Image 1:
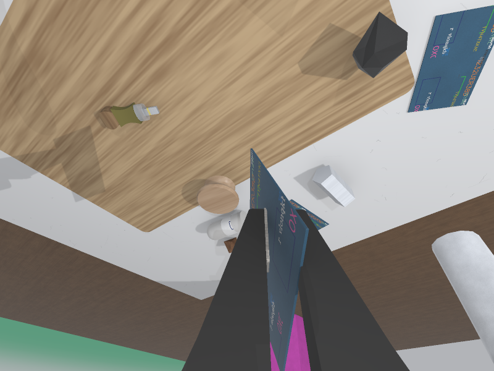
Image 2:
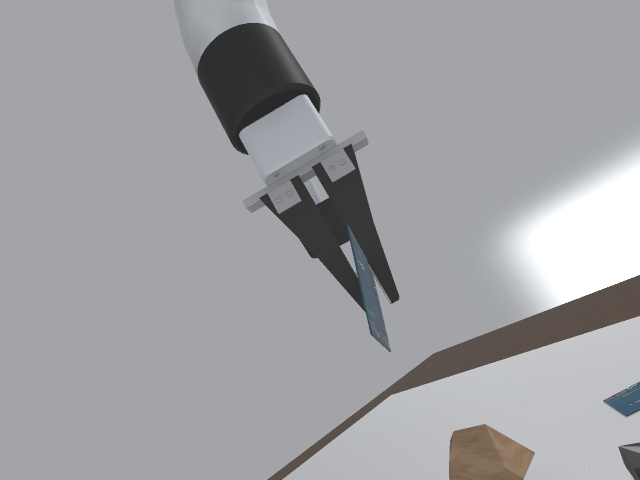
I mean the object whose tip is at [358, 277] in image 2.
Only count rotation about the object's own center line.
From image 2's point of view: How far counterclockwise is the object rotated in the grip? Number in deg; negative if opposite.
-17
